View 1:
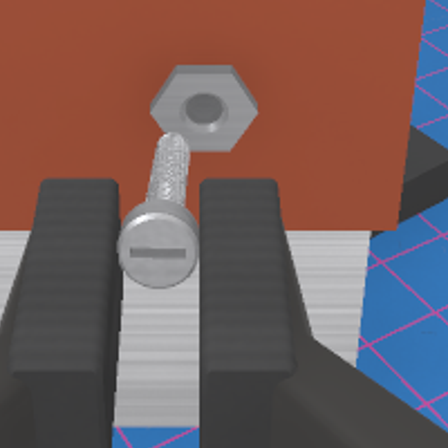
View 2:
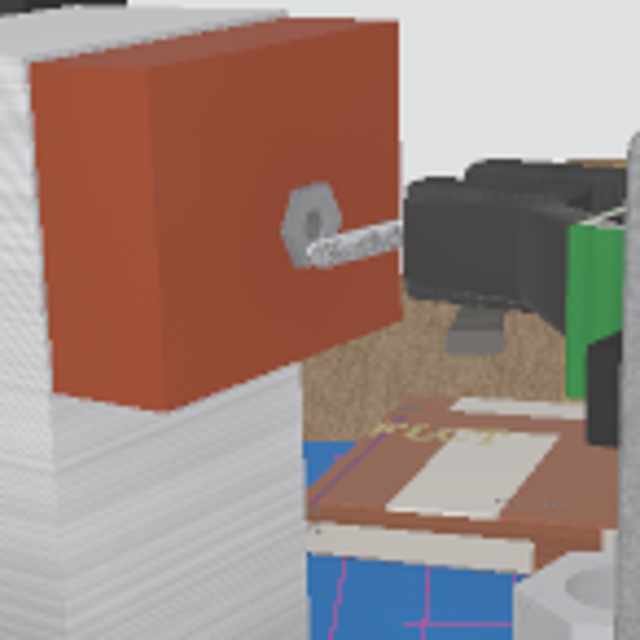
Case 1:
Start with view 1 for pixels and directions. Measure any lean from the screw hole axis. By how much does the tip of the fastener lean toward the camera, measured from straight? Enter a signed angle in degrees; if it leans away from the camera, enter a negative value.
-17°
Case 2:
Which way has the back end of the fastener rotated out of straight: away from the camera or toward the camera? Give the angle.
Toward the camera, 17°
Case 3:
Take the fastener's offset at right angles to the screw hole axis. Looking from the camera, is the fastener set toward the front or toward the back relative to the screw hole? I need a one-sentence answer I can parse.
It is set toward the back.
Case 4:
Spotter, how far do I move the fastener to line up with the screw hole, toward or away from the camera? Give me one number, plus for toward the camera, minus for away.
+3.2 mm
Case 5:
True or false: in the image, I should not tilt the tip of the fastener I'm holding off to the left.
False
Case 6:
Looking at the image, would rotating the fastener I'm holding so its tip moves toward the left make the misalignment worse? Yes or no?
No
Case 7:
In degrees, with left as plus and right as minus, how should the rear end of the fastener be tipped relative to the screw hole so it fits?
-2°
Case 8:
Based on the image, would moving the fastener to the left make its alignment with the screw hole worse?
Yes
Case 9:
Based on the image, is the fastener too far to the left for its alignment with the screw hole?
Yes
